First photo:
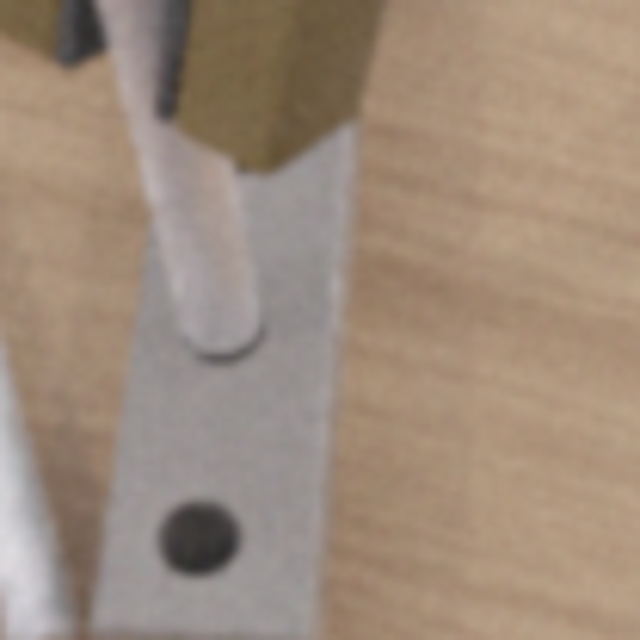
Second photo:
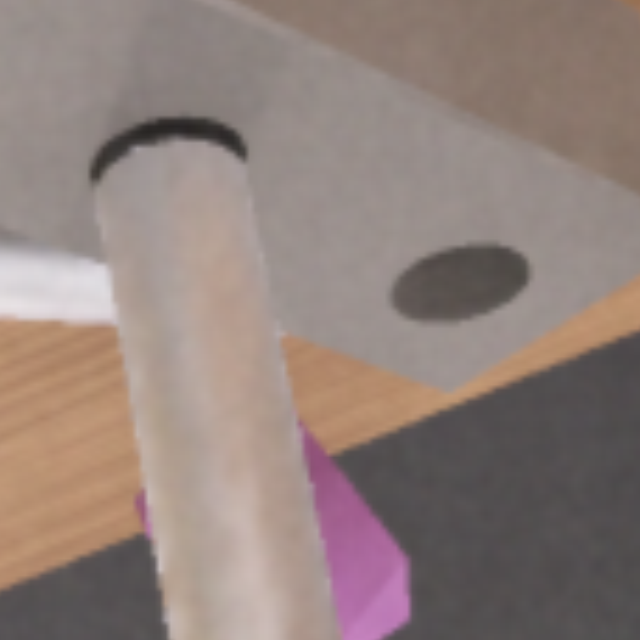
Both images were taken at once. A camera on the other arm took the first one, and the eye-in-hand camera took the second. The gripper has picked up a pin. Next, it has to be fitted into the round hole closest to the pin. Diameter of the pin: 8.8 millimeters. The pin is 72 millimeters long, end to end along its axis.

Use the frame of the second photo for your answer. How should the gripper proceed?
It's lined up and straight, so slide it straight in.
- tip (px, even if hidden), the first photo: [222, 327]
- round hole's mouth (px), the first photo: [223, 328]
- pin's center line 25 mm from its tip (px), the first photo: [195, 201]
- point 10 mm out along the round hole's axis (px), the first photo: [213, 281]
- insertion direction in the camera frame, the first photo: [0.06, 0.45, 0.89]
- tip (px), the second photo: [167, 167]
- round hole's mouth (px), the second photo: [168, 164]
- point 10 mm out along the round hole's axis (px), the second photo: [195, 308]
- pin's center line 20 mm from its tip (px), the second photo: [223, 466]
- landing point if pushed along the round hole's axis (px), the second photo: [166, 165]
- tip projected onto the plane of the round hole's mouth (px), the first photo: [223, 328]
